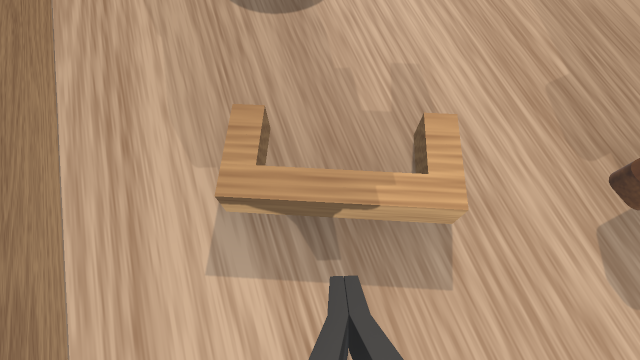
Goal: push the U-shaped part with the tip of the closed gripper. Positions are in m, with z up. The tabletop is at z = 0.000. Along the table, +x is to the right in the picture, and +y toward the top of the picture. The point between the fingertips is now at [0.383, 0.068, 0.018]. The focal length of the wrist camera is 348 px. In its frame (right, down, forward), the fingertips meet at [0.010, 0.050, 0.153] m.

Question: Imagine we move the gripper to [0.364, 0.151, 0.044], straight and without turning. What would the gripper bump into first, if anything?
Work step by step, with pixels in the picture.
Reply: Path of the gripper's tip: [343, 293] to [302, 102]
Height above the table: 0.018 m to 0.044 m
Nothing is in the way.
Answer: Nothing
